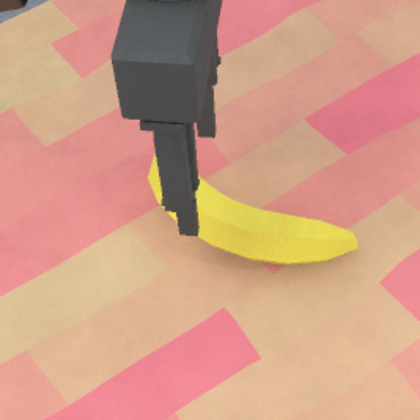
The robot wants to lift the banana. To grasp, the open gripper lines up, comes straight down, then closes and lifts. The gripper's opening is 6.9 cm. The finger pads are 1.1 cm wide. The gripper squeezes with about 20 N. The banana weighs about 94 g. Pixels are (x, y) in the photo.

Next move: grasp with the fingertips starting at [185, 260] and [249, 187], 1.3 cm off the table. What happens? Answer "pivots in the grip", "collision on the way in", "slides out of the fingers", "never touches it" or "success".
success
